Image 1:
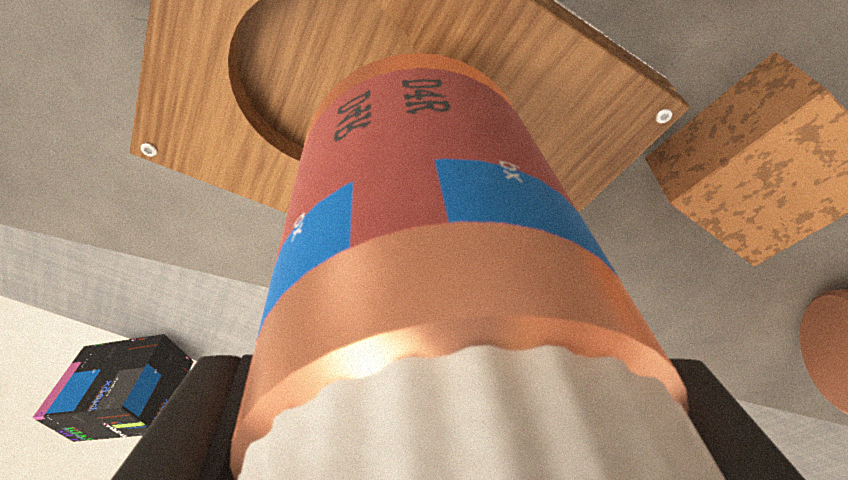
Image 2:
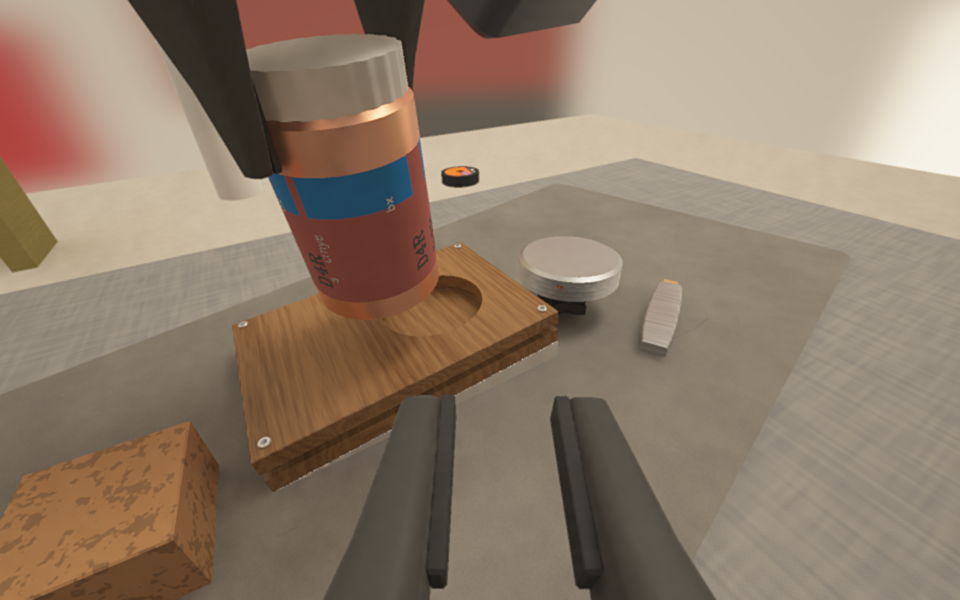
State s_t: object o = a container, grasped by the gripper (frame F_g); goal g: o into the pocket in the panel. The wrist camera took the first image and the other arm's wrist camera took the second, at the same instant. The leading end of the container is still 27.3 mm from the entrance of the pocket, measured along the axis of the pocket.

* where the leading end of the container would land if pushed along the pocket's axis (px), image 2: (394, 327)
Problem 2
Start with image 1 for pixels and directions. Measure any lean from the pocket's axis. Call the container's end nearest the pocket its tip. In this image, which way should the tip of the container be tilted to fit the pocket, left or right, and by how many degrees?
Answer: Right, 3.5 degrees
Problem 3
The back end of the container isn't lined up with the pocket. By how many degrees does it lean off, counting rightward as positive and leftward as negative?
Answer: +3.5°
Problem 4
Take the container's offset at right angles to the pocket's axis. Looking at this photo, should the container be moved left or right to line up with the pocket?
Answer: It should be moved left.
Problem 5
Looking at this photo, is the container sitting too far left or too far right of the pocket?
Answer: It's sitting too far right.
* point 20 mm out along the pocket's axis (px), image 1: (316, 127)
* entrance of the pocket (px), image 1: (328, 89)
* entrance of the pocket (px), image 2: (431, 302)
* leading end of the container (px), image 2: (381, 281)
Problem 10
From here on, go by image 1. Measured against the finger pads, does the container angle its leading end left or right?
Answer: left
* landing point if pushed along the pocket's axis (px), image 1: (415, 107)
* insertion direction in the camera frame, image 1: [0.00, -0.70, 0.71]
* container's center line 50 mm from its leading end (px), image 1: (438, 312)
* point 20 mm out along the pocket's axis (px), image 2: (425, 270)
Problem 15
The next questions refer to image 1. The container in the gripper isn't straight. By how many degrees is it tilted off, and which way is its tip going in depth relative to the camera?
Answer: 6.7°, tip away from the camera
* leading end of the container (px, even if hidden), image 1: (415, 161)
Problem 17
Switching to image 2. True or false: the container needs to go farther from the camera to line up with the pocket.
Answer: True
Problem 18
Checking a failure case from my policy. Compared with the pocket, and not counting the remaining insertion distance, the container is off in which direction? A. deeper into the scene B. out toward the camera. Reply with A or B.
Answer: B
